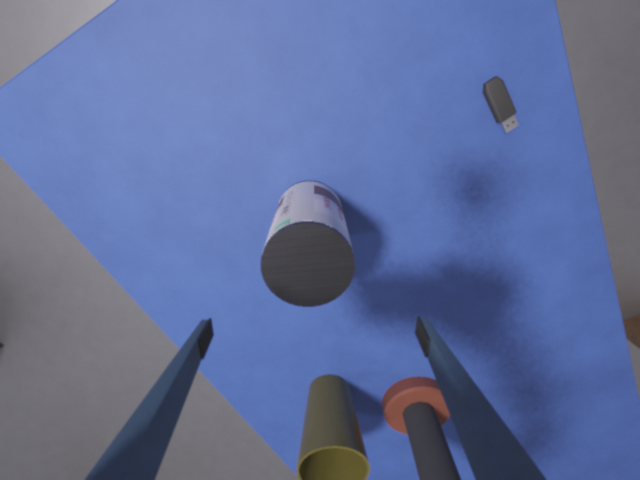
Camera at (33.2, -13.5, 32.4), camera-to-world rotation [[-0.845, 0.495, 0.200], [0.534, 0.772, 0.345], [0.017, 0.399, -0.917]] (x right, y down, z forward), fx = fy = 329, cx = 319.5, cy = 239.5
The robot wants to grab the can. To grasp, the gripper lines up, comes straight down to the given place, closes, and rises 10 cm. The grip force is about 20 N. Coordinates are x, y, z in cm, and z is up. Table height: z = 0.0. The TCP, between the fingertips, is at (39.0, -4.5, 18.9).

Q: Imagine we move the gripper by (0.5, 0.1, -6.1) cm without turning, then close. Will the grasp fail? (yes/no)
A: yes

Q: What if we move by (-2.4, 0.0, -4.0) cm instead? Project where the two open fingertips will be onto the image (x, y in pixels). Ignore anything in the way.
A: (263, 266) and (433, 265)

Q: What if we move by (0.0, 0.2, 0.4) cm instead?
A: (213, 334) and (420, 333)

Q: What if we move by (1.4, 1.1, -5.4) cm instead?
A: (230, 295) and (382, 294)

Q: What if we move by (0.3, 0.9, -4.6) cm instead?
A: (238, 292) and (397, 291)

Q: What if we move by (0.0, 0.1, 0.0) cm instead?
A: (214, 327) and (416, 325)

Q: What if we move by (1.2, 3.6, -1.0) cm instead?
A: (243, 366) and (419, 364)

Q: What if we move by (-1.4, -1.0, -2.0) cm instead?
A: (231, 278) and (420, 277)

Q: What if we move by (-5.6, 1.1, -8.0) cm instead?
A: (316, 229) and (461, 229)
